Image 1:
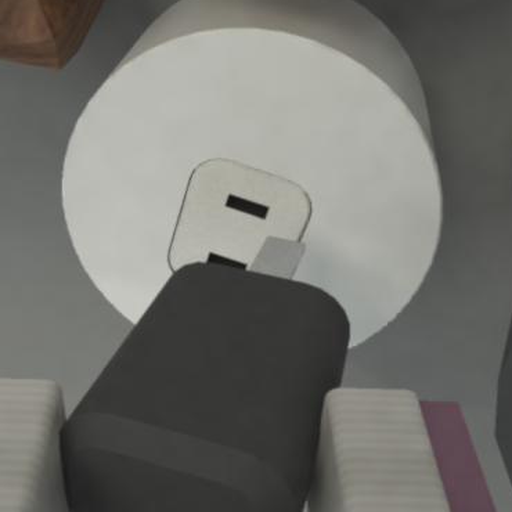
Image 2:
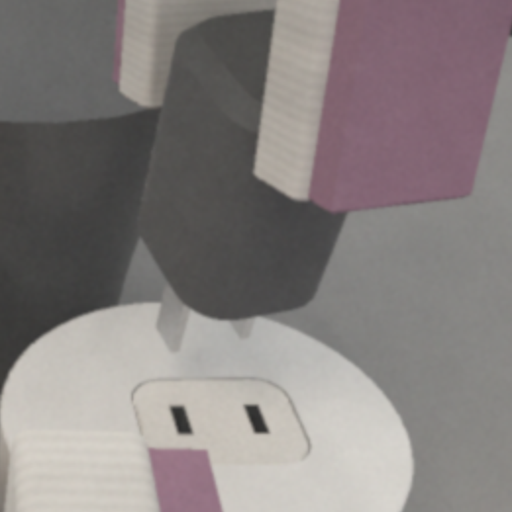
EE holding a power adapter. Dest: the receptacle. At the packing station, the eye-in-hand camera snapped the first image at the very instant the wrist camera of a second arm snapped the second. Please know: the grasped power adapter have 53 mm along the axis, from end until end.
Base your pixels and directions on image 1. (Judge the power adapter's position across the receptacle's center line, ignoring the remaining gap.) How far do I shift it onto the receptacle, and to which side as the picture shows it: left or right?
9.2 mm to the left
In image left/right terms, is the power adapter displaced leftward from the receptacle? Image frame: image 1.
No
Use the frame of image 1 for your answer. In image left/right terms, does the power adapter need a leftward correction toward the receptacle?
Yes
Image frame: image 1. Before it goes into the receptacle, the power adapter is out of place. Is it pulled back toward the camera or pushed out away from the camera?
Pulled back
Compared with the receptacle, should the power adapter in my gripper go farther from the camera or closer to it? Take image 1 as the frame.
It should go farther from the camera.
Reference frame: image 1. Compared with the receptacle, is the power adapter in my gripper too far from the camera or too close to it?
It's too close to the camera.
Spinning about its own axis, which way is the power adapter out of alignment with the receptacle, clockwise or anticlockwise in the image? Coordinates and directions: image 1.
It's out anticlockwise.
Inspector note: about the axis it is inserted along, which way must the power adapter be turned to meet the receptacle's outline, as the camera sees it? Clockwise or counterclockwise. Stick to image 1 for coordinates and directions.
clockwise
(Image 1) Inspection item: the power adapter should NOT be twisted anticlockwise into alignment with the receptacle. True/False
True
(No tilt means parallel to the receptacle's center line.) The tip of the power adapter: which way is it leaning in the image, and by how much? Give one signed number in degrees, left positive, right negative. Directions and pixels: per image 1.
-10°
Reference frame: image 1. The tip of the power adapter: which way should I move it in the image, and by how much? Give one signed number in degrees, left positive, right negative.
10°
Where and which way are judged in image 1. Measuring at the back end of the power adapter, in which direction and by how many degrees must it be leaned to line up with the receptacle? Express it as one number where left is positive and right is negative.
-10°
